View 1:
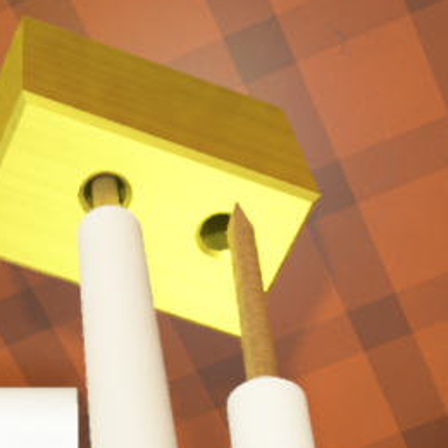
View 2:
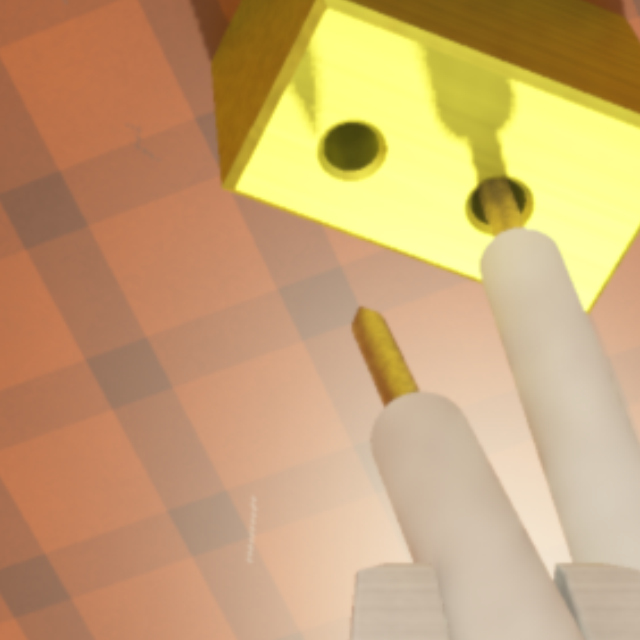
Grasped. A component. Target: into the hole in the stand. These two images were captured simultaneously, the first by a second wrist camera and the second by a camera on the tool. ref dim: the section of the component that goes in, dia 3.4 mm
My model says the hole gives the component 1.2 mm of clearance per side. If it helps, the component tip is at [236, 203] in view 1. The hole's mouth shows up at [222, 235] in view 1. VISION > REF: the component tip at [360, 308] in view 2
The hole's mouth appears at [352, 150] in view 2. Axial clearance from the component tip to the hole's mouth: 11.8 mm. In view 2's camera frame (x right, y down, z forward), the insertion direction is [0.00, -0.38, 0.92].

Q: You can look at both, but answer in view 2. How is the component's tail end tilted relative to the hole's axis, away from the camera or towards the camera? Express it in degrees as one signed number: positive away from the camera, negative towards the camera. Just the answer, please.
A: -14

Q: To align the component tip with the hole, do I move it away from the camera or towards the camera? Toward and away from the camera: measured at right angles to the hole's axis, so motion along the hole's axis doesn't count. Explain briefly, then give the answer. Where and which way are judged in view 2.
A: View 2: tip at [360, 308], hole at [352, 150]
View 1: tip at [236, 203], hole at [222, 235]
Let g be the gap along the axis, d the offset away from view 2's camera, and s the offset to the right in view 2
s ≈ -2.5 mm
In view 2 it looks 15.2 mm out along the axis: 0.5 g + 0.86 d + 0.01 s = 15.2
In view 1 it looks -3.3 mm out along the axis: 0.5 g - 0.87 d - 0.02 s = -3.3
Solving: g = 12.0 mm, d = 10.7 mm
=> towards

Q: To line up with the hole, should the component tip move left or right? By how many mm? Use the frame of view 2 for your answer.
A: right, 2.5 mm

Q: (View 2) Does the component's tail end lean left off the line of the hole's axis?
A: no

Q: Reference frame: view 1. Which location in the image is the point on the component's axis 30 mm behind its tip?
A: [265, 397]

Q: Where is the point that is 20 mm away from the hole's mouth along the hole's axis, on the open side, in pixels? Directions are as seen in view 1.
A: [244, 316]

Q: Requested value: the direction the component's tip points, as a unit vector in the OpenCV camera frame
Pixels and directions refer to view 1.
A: [0.02, -0.61, 0.79]

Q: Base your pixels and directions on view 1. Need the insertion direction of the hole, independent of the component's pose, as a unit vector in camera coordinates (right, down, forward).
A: [0.00, -0.38, 0.92]

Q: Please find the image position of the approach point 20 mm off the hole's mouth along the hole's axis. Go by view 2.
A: [376, 259]

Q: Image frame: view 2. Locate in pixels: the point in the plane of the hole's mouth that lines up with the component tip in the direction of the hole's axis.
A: [347, 243]

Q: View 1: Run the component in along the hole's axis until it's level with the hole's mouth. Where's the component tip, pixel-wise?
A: [223, 161]

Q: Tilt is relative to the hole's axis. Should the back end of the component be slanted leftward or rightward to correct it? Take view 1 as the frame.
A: It should be slanted rightward.

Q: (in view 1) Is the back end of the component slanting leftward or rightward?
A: It slants leftward.
